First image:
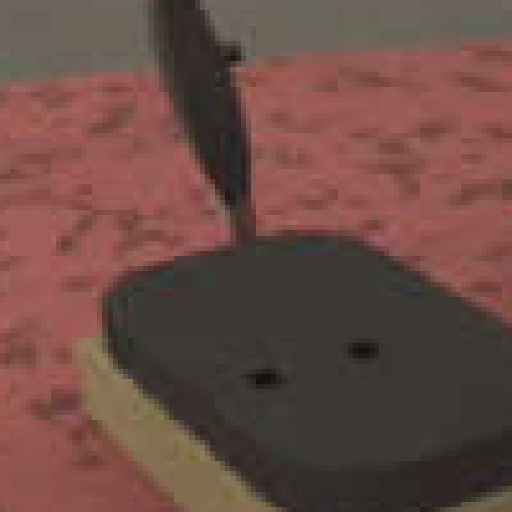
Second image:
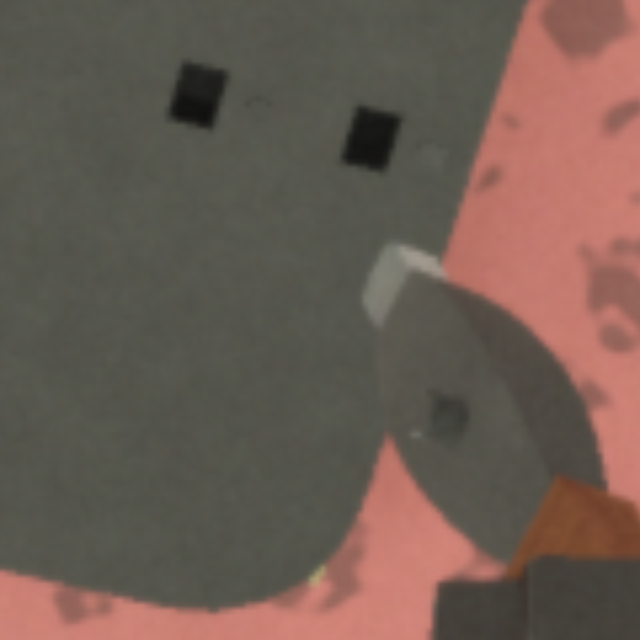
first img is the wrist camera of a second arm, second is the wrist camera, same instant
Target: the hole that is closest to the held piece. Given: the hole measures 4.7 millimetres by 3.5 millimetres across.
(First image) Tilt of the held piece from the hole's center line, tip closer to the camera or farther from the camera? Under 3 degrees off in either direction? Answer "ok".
farther
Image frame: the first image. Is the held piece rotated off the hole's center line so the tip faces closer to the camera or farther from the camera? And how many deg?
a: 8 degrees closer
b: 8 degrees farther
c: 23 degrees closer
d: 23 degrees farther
b
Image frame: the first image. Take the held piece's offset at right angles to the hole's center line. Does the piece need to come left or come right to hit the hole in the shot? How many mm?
Right, 0.8 mm
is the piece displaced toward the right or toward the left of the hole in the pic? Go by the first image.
toward the left
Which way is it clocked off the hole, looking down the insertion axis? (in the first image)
Clockwise
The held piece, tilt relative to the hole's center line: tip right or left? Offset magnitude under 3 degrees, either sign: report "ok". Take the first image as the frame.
right
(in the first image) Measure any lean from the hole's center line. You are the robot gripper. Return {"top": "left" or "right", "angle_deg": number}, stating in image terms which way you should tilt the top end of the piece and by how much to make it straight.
{"top": "right", "angle_deg": 9}
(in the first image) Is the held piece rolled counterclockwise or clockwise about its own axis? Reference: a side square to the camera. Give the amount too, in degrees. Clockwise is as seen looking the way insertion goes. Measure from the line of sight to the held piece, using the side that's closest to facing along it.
Unclear from this view: probably between 17 degrees clockwise and 44 degrees counterclockwise. A closer look or another angle would help.
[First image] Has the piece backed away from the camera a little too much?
Yes
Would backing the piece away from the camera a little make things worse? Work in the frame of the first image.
Yes
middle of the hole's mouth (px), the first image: (266, 379)
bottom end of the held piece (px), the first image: (244, 236)
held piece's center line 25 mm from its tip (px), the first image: (184, 37)
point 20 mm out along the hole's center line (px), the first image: (249, 218)
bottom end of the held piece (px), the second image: (389, 265)
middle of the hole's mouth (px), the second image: (371, 139)
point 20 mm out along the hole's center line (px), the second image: (394, 264)
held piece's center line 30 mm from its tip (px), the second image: (554, 528)
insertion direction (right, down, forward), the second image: [-0.03, -0.25, 0.97]
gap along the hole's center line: 17.6 mm
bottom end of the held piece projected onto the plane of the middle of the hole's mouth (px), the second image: (370, 155)
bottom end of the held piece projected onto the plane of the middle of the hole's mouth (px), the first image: (259, 376)
